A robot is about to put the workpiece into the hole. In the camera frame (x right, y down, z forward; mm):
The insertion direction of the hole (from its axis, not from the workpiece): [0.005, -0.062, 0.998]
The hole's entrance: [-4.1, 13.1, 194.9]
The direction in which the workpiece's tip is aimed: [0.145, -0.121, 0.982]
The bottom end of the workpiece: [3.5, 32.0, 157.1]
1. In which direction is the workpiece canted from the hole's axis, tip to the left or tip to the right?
right

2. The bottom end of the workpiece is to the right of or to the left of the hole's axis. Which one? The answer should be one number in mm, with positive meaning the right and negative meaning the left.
+7.7

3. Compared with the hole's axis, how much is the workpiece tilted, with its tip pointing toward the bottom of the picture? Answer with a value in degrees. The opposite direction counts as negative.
-3

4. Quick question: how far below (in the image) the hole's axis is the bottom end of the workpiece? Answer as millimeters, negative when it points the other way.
+16.5
